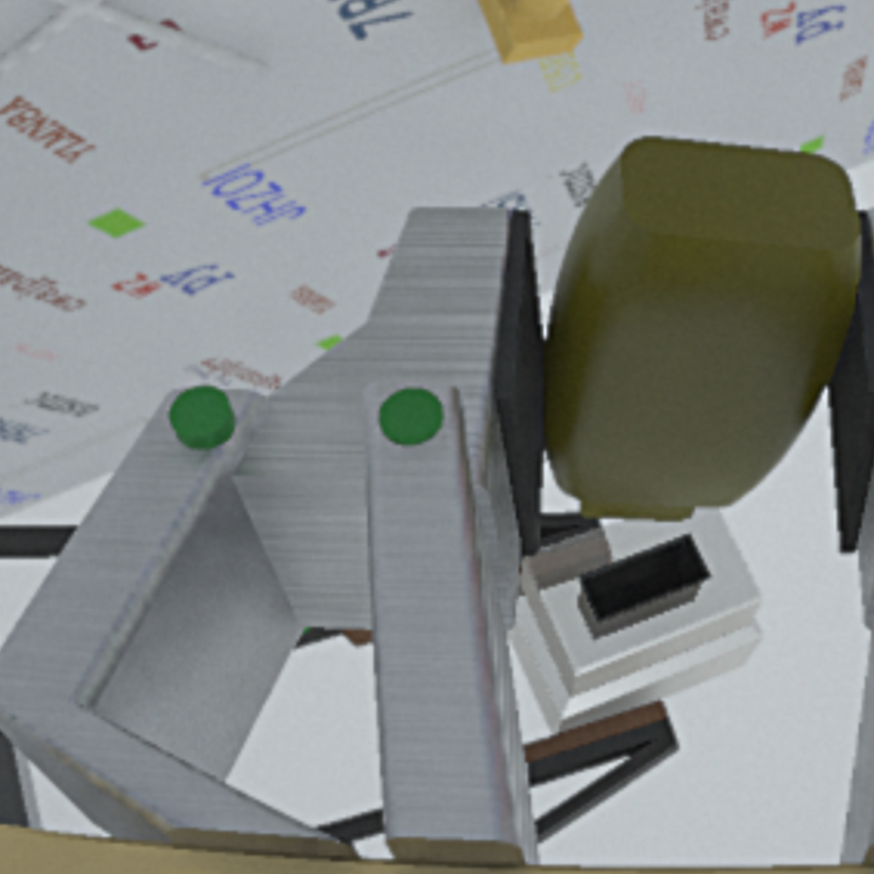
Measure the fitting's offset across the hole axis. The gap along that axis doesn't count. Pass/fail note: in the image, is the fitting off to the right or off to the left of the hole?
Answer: Off to the left

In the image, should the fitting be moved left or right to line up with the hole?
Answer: Right

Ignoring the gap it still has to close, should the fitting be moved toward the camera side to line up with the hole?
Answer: Yes

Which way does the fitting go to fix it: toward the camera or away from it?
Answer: Toward the camera, 2.4 mm.

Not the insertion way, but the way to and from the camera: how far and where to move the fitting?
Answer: 2.4 mm closer to the camera

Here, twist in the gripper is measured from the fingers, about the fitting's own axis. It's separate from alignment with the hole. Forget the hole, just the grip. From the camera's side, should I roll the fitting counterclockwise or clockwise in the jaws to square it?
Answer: clockwise

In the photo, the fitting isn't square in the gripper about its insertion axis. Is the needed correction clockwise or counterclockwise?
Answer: Clockwise

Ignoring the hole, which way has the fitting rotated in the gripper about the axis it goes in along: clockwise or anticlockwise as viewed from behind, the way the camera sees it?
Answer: anticlockwise

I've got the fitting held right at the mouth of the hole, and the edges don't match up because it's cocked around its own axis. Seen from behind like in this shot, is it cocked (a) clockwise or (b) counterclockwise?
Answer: a

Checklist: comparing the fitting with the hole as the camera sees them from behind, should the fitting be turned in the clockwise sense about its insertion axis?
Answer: No

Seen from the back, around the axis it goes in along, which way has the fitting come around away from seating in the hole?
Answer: Clockwise

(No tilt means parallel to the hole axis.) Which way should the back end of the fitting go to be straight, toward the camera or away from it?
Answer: Toward the camera, by 10°.

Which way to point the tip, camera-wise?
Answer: Away from the camera.
